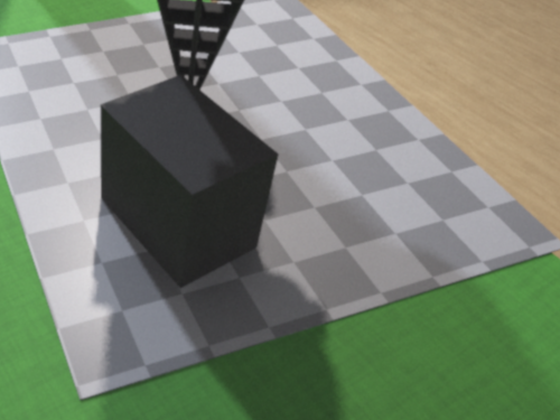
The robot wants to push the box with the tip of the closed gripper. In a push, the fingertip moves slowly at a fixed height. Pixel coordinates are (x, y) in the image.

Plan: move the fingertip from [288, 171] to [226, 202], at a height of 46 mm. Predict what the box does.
It slides, and turns clockwise by about 35° (seen from above).
